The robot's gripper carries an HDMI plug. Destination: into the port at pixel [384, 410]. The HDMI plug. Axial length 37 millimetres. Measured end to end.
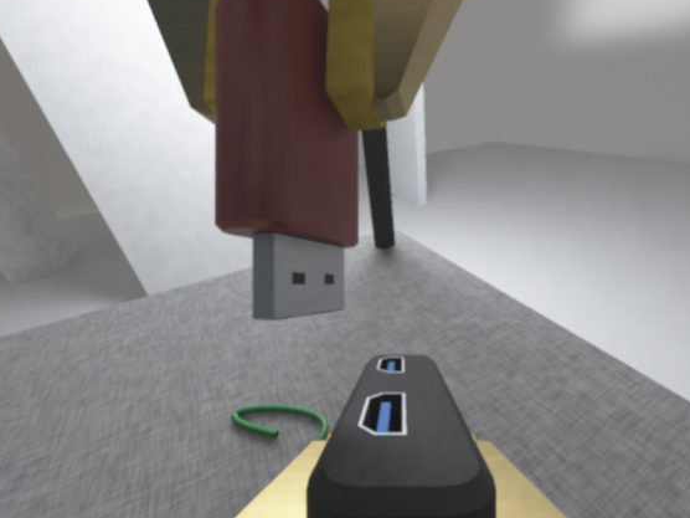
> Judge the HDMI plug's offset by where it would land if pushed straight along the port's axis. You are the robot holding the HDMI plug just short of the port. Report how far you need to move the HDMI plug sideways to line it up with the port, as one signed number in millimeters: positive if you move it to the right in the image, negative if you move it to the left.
+10.9 mm
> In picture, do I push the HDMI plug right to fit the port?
Yes
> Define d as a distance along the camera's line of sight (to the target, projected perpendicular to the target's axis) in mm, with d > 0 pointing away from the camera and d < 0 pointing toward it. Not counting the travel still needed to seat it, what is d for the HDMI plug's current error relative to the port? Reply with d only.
-3.5
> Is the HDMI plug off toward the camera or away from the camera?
toward the camera
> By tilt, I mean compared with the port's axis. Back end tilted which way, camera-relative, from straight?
Toward the camera.
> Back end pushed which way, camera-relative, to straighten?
Away from the camera.
